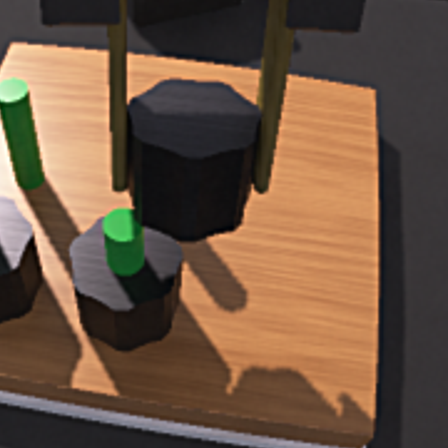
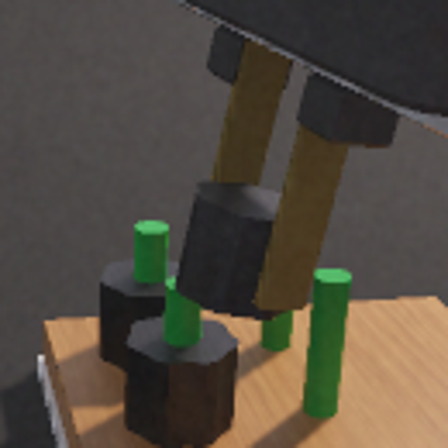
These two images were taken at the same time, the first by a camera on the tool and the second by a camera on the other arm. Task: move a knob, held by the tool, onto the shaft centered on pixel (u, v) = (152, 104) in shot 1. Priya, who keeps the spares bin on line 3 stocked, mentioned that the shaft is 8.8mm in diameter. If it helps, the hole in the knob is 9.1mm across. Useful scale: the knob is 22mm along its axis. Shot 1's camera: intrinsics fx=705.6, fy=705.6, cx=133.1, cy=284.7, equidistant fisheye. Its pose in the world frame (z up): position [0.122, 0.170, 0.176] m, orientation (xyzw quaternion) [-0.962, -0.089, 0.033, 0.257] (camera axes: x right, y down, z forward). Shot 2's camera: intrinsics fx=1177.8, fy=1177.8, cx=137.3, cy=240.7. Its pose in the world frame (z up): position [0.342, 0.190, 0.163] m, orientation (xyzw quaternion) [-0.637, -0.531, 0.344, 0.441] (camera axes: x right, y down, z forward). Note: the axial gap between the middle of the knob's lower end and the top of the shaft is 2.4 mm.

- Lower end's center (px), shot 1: [188, 198]
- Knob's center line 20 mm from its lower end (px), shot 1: [193, 123]
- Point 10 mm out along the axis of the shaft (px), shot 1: [152, 74]
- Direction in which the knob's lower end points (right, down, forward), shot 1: [0.00, 0.65, 0.76]
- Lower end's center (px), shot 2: [231, 295]
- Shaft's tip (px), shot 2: [333, 275]
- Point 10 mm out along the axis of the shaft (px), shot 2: [336, 236]
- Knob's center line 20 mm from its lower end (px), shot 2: [251, 211]
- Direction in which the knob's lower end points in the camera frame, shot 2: [-0.20, 0.93, 0.32]
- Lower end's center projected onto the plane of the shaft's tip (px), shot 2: [230, 305]
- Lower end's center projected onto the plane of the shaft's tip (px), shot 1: [187, 205]
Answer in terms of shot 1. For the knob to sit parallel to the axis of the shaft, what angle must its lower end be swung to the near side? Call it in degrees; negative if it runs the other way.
-10
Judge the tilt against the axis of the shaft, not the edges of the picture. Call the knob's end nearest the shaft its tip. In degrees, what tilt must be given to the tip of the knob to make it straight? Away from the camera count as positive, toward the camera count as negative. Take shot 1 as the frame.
+10°
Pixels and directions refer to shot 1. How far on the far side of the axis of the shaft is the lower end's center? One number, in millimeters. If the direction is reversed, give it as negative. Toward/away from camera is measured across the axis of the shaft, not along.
-30.2
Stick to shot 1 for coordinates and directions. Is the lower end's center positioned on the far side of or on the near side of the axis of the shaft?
Near side
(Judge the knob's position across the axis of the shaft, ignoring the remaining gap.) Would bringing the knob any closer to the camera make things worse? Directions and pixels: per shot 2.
Yes
